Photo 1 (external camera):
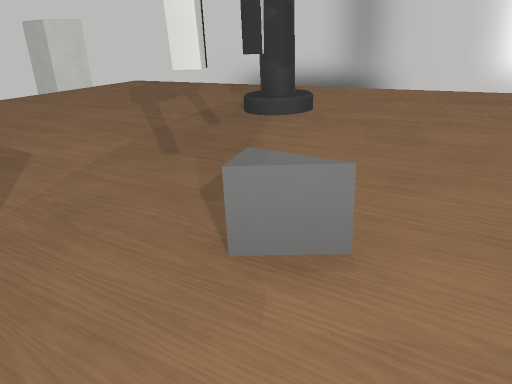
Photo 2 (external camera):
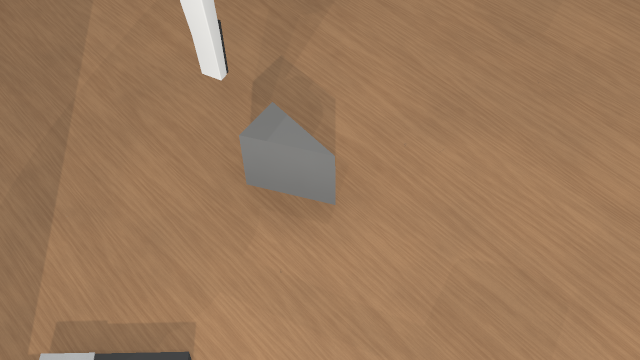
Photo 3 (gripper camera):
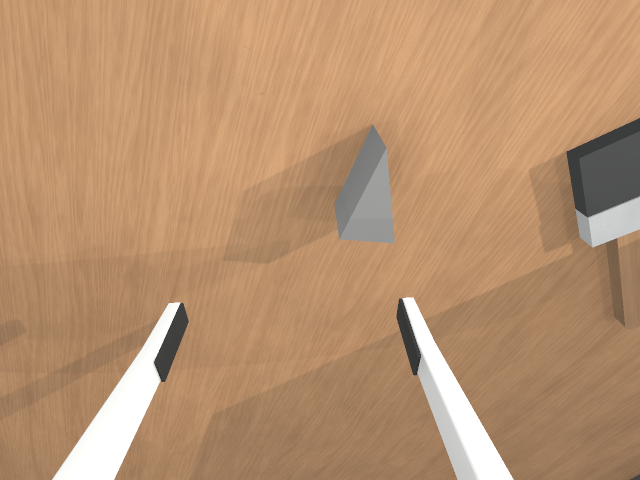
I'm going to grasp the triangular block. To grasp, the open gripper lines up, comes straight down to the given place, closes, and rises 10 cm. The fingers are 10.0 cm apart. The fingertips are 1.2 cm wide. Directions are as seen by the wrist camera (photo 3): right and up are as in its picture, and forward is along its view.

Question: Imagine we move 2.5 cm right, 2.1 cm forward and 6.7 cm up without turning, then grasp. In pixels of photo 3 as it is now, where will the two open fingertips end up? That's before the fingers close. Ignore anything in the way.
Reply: (248, 177) and (435, 174)

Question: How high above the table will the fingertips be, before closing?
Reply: 2.8 cm

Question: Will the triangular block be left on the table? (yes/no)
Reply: no

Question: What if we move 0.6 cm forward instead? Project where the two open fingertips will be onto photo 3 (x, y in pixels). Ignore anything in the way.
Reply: (191, 310) and (395, 305)

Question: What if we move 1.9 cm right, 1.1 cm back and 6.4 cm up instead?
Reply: (219, 172) and (444, 169)

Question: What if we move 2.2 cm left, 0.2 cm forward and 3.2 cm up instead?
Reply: (141, 244) and (350, 241)

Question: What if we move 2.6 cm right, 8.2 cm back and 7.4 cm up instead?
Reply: (163, 68) and (582, 65)

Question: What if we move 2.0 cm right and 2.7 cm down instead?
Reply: (229, 368) and (439, 363)

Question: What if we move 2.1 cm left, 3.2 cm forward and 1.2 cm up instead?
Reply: (170, 279) and (347, 276)

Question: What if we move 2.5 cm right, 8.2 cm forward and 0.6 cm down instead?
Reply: (266, 297) and (406, 294)
